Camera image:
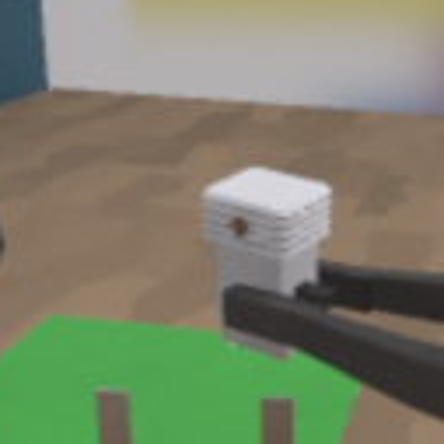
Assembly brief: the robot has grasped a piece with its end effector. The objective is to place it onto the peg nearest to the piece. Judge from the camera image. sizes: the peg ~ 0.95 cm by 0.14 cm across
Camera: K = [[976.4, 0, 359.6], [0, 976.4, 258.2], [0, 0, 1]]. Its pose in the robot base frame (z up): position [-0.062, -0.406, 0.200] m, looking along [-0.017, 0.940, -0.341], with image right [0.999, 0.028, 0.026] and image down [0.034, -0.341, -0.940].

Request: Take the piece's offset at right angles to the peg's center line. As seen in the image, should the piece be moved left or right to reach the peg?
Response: Right
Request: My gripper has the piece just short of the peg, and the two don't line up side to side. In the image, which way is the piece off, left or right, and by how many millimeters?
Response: Left, 3 mm
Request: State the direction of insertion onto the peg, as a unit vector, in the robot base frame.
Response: [0.00, 0.00, -1.00]
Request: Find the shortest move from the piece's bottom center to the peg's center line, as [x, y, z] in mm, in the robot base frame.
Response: [2.9, 0.6, 0.0]
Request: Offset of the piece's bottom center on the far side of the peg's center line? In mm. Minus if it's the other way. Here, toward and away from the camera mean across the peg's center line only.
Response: 0
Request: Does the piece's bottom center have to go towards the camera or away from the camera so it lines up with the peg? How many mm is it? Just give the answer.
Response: 0 mm
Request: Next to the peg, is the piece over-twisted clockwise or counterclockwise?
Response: clockwise
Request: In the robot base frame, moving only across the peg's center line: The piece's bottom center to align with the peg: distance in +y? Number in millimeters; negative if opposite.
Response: +1
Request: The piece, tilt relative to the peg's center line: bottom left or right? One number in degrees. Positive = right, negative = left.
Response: -1
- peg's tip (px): (277, 397)
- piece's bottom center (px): (265, 341)
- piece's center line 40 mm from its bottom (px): (267, 205)
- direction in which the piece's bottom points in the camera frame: [-0.05, 0.91, 0.41]
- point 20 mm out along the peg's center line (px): (276, 332)
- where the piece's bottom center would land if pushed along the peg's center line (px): (266, 398)
